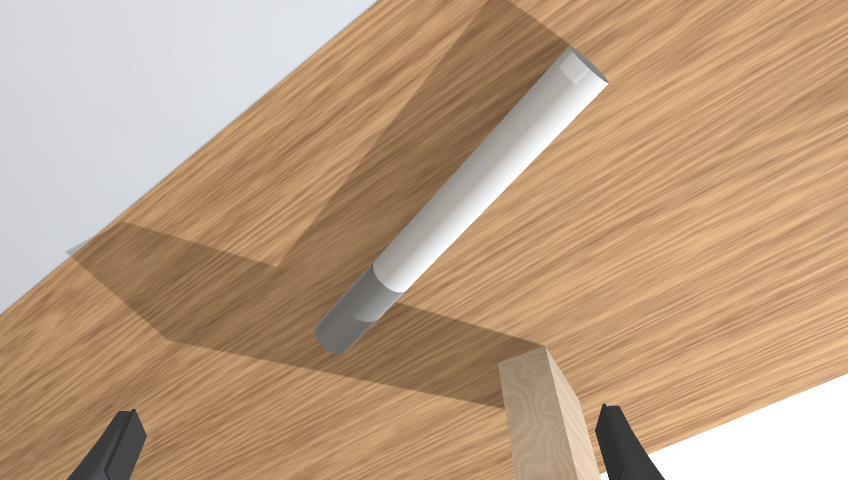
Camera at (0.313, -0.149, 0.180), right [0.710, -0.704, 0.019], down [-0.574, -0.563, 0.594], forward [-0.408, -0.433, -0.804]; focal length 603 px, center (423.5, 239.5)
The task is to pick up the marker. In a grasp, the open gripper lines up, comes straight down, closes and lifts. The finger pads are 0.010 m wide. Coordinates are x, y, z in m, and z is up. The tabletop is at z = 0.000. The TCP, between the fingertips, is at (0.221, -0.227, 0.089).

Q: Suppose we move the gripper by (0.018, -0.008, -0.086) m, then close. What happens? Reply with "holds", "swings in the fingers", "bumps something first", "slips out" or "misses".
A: holds

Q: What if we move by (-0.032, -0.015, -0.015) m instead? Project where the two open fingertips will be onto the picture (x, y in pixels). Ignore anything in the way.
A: (149, 450) and (524, 445)

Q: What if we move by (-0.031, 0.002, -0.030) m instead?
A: (116, 382) and (483, 378)

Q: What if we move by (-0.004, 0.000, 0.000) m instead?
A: (133, 429) and (585, 424)

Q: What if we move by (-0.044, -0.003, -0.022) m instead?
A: (100, 433) and (465, 429)
